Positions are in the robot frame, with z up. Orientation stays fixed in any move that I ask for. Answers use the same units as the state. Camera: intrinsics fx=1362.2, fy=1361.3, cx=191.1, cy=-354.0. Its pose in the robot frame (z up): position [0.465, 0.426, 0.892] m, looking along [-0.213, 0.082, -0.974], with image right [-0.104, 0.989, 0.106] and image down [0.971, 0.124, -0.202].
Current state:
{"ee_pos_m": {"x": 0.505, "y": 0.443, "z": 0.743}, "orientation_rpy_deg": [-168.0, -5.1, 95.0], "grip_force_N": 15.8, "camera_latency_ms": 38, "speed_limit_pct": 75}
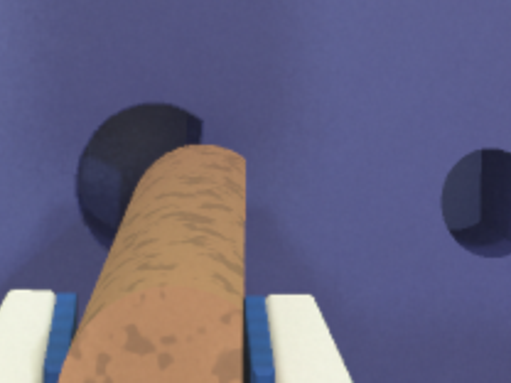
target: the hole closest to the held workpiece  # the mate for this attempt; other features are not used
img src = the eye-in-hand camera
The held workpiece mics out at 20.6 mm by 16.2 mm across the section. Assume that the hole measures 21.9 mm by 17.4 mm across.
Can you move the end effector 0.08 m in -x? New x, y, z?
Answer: {"x": 0.425, "y": 0.443, "z": 0.743}
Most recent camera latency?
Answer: 38 ms
